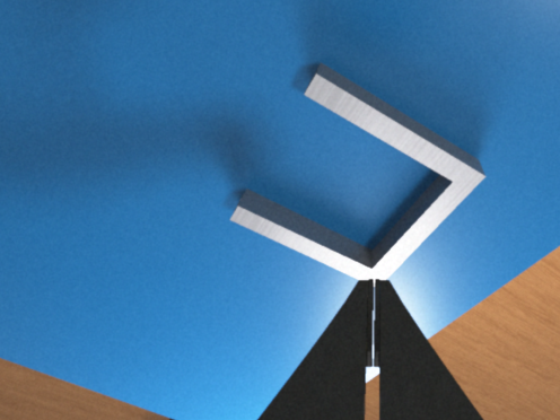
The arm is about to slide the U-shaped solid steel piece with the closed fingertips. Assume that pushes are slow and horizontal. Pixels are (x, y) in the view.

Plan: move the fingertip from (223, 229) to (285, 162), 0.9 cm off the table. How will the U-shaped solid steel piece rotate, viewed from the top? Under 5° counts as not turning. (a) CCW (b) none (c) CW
c
